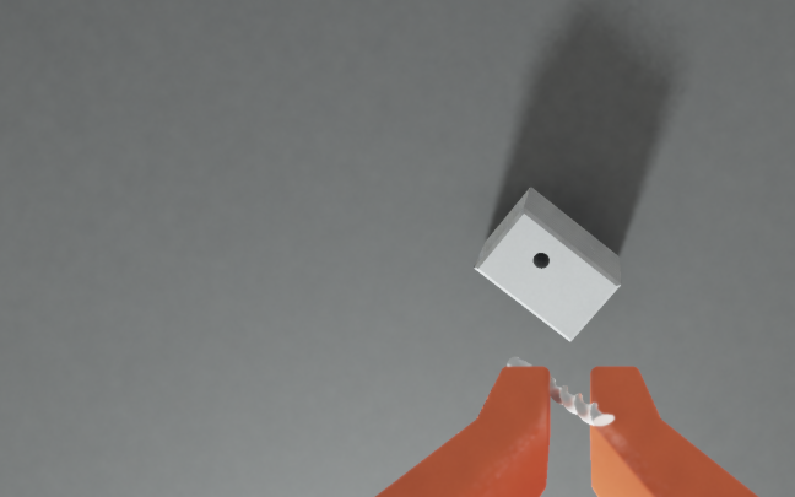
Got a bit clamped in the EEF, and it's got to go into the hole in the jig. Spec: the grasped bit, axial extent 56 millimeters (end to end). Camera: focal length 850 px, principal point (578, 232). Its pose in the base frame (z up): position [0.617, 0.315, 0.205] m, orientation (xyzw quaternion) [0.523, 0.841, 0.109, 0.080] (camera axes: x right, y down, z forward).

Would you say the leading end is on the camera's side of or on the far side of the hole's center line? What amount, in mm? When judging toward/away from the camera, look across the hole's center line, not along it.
12.4 mm to the far side
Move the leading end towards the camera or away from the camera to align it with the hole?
Towards
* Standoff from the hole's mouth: 29.8 mm
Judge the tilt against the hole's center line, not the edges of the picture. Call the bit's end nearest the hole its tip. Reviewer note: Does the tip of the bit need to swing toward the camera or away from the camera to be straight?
The tip needs to swing 20° toward the camera.
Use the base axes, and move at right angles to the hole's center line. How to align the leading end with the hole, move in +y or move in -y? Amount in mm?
2.1 mm -y
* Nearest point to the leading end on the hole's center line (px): (531, 306)
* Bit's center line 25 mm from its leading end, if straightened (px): (500, 426)
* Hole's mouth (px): (541, 260)
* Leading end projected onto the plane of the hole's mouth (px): (526, 310)
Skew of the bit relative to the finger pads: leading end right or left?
Left
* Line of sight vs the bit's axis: 14°
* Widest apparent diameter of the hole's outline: 17 px
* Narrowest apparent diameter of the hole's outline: 16 px
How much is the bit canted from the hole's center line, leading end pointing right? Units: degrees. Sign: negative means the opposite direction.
-14
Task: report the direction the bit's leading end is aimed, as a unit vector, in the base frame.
[0.38, -0.15, -0.91]
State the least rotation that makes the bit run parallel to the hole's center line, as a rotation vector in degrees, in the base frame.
[9, 22, 0]
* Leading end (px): (514, 364)
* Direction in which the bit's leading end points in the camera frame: [-0.28, 0.01, 0.96]
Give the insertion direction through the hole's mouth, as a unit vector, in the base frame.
[0.00, 0.00, -1.00]
